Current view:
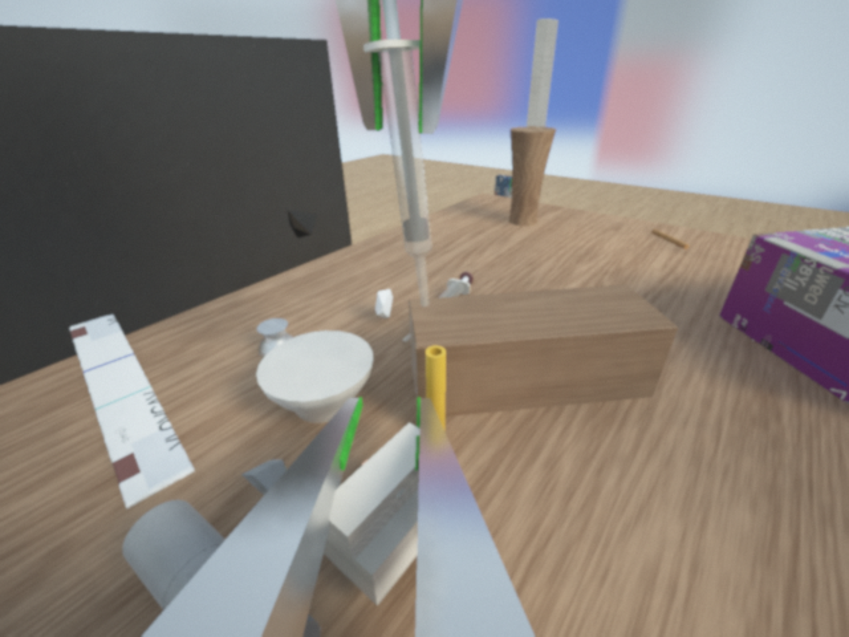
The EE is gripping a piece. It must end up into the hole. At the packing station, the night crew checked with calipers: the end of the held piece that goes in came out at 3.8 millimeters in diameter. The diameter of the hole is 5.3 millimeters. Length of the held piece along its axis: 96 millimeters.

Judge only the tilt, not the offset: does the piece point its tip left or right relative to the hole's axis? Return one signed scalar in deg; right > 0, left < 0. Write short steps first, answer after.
Tip at x=425, y=304
50 mm back along its center line: x=408, y=162
If it were straight, that would be at x=421, y=163
The difference has a component of 13.4 px left
At about 3.23 px/mm, that's 13.4 / 3.23 = 4.1 mm
Its tail end leans asin(4.1 / 50) = 5° that way, so its tip points right
Final answer: 5
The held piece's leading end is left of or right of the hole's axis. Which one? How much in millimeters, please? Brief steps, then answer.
Tip at x=425, y=304, hole at x=435, y=351
Gap along the axis ≈ 21.1 mm
Pushed straight in, it lands at x=426, y=350
Its miss has a component of 9.1 px left
Scale that way ≈ 2.51 px/mm
Offset = 9.1 / 2.51 = 3.6 mm
Final answer: 3.6 mm left
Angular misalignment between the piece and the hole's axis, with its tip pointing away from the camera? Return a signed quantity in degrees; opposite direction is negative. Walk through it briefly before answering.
If it were straight, the piece would be seen about 60° from end-on
It's seen about 64° from end-on
Its tail end leans 64 - 60 = 4° farther from the camera, so its tip points closer to the camera
Final answer: -4
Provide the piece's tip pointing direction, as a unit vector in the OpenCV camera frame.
[0.11, 0.87, 0.47]
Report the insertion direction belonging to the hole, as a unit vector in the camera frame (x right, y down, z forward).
[0.02, 0.85, 0.52]
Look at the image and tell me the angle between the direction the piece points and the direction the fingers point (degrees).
9
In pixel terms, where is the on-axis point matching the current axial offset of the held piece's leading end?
x=435, y=305
